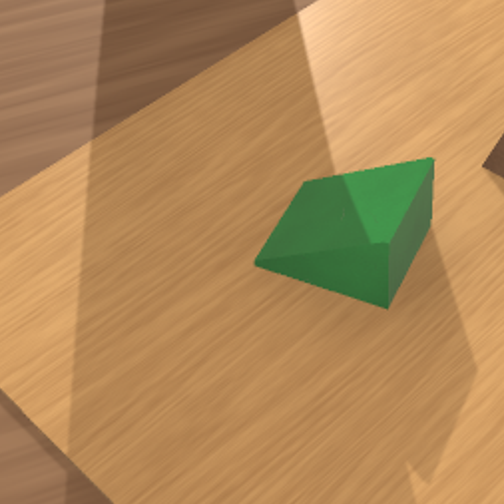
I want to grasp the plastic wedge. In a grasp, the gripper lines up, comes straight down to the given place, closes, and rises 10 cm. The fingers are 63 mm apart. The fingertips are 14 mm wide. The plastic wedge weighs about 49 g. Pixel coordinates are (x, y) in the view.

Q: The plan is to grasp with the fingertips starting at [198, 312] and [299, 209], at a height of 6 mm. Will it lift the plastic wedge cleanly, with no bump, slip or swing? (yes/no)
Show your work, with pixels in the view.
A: Way in: a finger hits the plastic wedge at [317, 201].
Answer: no
